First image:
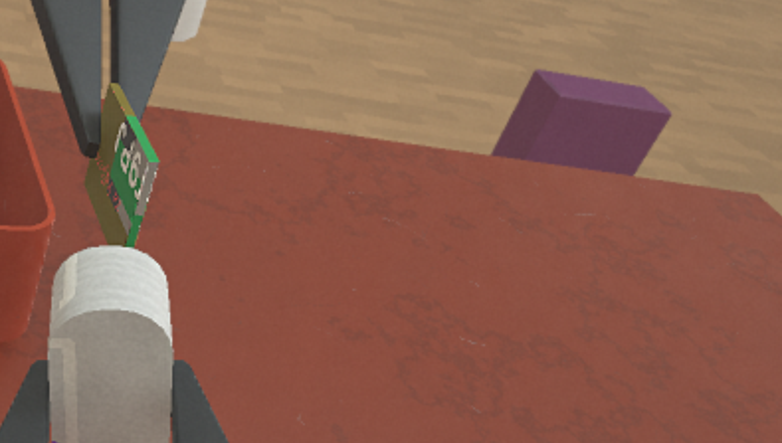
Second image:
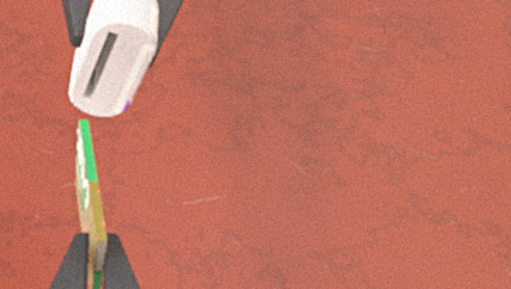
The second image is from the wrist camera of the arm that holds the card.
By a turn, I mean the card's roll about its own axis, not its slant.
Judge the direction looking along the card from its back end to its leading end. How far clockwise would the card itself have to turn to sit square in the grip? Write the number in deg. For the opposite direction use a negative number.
-2
